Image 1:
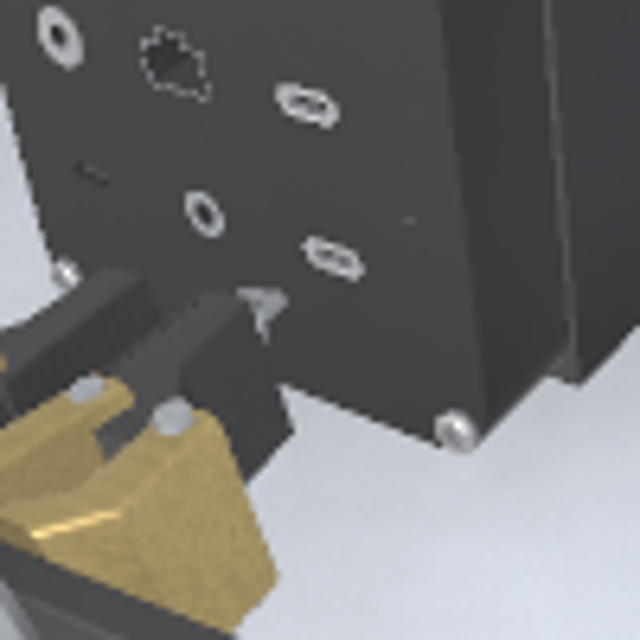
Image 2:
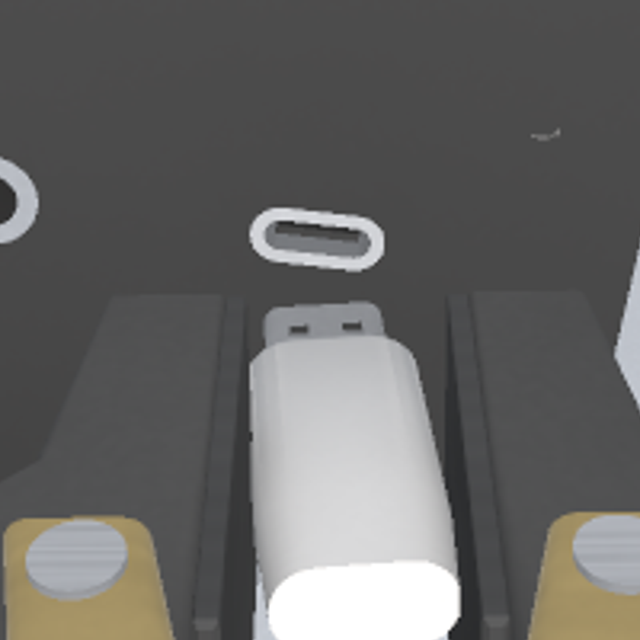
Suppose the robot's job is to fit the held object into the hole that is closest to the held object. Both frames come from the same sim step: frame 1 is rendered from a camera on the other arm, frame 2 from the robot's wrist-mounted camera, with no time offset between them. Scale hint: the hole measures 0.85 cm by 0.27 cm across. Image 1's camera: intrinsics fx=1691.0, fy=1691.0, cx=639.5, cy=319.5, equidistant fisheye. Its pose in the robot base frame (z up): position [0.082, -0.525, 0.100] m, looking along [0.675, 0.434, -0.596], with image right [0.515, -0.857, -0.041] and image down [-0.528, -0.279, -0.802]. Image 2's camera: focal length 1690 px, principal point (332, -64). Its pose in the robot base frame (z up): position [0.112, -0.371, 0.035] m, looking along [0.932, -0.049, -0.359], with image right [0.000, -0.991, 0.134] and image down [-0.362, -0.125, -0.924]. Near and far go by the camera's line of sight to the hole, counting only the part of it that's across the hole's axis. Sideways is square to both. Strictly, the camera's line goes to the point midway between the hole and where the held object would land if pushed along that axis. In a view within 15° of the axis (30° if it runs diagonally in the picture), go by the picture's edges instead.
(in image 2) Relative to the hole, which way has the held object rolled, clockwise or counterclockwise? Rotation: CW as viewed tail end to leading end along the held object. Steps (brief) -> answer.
Across its leading end, its midline runs from (264, 321) to (380, 314)
Matched to the hole, that would run from (264, 314) to (379, 322)
So it's rolled about 8° counterclockwise
Answer: counterclockwise

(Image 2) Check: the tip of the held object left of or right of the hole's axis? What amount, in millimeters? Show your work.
Leading end at (322, 318), hole at (317, 239)
Gap along the axis ≈ 14.7 mm
Pushed straight in, it lands at (323, 211)
Its miss has a component of 5.4 px right
Scale that way ≈ 12.67 px/mm
Offset = 5.4 / 12.67 = 0.4 mm
Answer: right, 0.4 mm

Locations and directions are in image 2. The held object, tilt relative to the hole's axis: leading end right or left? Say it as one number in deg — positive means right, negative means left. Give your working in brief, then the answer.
Leading end at (322, 318)
20 mm back along its center line: (349, 500)
If it were straight, that would be at (320, 511)
The difference has a component of 28.7 px right
At about 16.82 px/mm, that's 28.7 / 16.82 = 1.7 mm
Its tail end leans asin(1.7 / 20) = 5° that way, so its leading end points left
Answer: -5

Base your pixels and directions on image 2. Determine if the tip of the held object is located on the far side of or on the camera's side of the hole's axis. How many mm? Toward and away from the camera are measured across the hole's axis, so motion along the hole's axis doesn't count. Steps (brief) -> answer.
Image 2: leading end at (322, 318), hole at (317, 239)
Image 1: leading end at (264, 296), hole at (332, 257)
Let g be the gap along the axis, d the offset away from image 2's camera, and s the offset to the right in image 2
s ≈ 0.4 mm
In image 2 it looks 5.5 mm out along the axis: 0.52 g + 0.85 d = 5.5
In image 1 it looks 10.8 mm out along the axis: 0.81 g + 0.35 d - 0.48 s = 10.8
Solving: g = 14.6 mm, d = -2.5 mm
Answer: camera's side, 2.5 mm

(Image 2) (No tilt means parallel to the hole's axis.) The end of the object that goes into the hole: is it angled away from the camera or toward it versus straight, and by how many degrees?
Away from the camera, 2°
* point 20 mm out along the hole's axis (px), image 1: (242, 331)
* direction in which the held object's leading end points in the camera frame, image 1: [0.45, -0.51, 0.73]
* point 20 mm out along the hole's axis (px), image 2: (315, 394)
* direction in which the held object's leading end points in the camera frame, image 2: [-0.09, -0.33, 0.94]
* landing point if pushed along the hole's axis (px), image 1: (330, 243)

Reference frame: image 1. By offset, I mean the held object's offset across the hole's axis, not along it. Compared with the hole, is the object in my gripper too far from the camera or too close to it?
It's too close to the camera.
